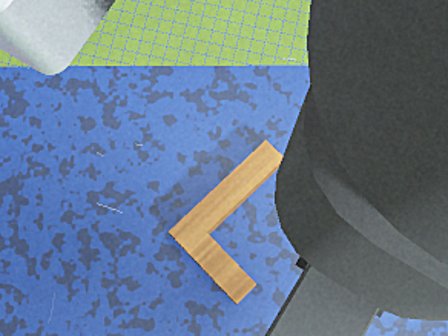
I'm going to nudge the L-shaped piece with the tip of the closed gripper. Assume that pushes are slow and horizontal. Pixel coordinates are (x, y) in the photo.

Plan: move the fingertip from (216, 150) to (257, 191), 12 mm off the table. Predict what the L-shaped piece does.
It slides, and turns clockwise by about 25° (seen from above).
